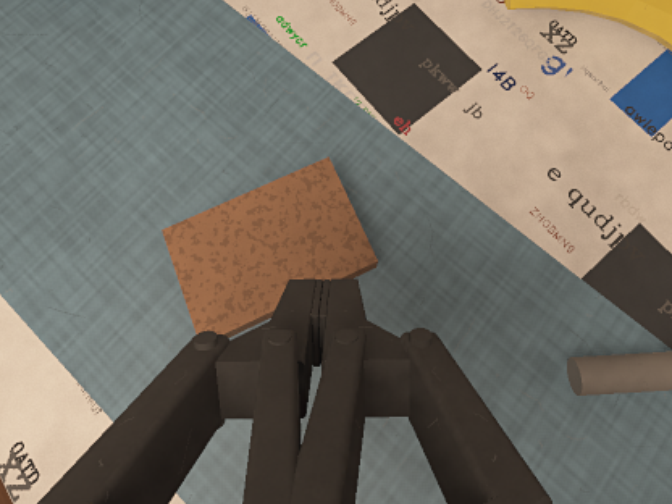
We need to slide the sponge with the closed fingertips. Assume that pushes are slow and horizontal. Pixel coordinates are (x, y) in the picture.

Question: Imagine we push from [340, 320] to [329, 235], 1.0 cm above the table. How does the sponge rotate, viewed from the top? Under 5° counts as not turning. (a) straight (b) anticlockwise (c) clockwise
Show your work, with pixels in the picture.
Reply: In the picture, it goes mostly up.
The center of mass is at [272, 249].
The push's line passes right of the center of mass.
Pushing up, right of the center of mass, turns it counterclockwise.
Answer: b
